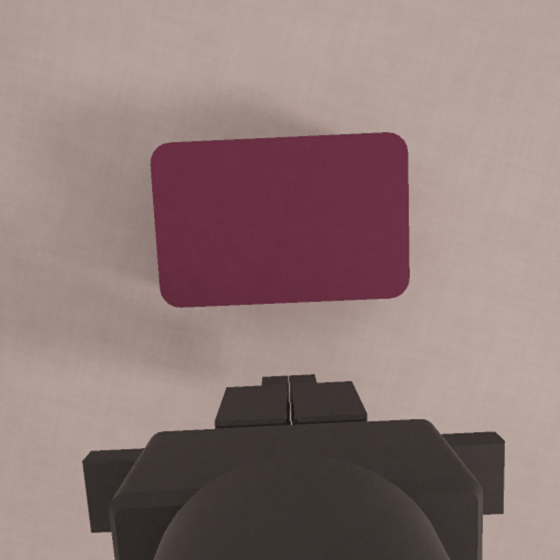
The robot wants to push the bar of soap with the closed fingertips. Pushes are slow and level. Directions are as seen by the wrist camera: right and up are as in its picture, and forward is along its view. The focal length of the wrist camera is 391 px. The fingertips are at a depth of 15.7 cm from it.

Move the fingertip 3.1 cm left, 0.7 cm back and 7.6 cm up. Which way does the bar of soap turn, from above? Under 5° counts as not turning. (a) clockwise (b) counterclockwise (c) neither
a

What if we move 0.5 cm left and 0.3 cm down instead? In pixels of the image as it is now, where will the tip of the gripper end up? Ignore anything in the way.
[276, 410]
